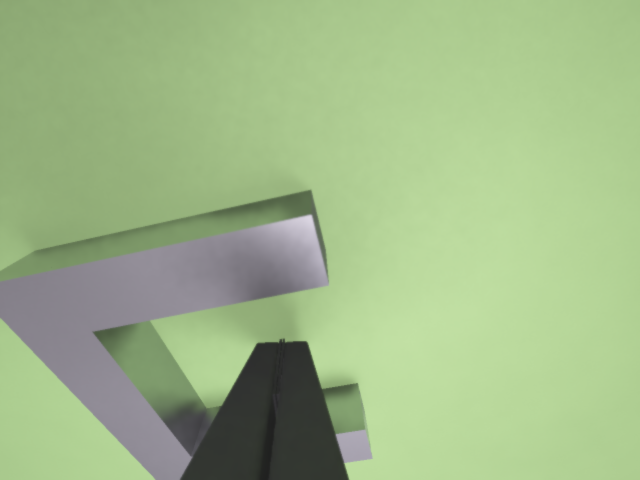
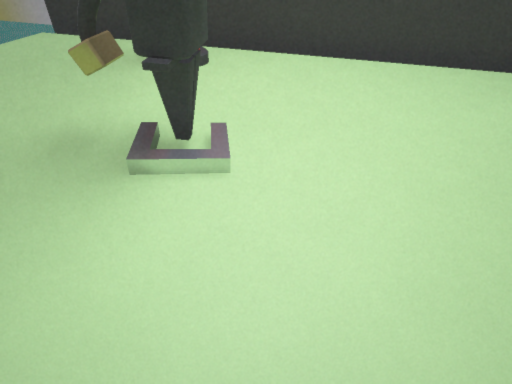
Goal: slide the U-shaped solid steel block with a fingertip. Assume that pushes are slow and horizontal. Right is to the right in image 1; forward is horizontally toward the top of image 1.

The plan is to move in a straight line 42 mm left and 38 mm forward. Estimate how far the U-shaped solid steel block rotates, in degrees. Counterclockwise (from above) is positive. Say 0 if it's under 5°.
19

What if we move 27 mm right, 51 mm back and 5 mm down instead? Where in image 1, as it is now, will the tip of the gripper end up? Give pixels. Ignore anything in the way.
[363, 437]

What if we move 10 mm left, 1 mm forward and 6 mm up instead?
[243, 371]

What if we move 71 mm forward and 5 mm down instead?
[265, 69]

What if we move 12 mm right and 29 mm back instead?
[324, 416]
